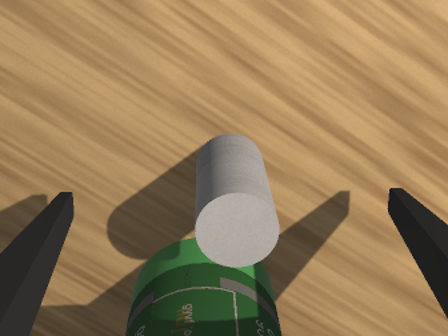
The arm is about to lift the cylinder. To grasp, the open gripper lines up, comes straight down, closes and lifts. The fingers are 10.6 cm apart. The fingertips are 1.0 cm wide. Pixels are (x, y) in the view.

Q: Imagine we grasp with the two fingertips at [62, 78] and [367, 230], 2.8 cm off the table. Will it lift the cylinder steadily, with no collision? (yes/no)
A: no
